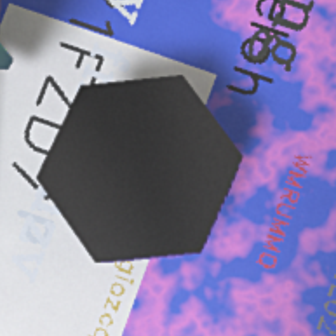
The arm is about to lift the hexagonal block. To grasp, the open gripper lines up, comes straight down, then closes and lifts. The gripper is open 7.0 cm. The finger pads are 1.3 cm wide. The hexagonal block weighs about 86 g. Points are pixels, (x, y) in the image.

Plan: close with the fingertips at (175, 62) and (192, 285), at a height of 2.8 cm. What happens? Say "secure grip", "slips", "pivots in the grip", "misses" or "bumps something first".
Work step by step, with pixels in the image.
Way in: clear.
The fingers overlap it by 1.5 cm from their tips.
Width at the pads: 5.0 cm
Once gripped, the pads press on it head-on.
Weight: about 86 g
Center of mass: (147, 177), 1.3 cm horizontally from the middle of where it's gripped
The pads can hold that.
Answer: secure grip
